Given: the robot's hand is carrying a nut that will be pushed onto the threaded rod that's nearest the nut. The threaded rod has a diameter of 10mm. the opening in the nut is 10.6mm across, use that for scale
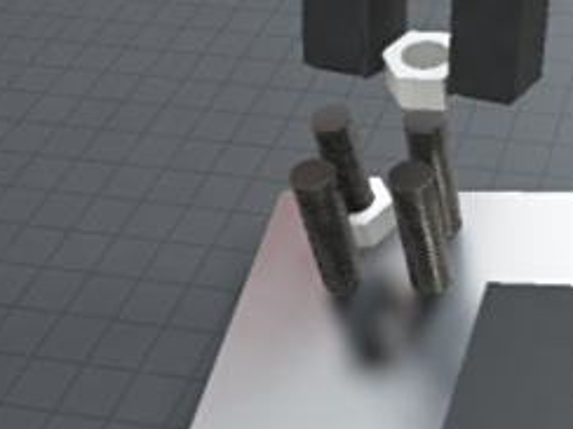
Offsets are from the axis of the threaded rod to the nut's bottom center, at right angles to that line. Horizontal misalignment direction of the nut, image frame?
right
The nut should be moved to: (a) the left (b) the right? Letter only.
a
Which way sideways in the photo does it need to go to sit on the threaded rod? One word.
left
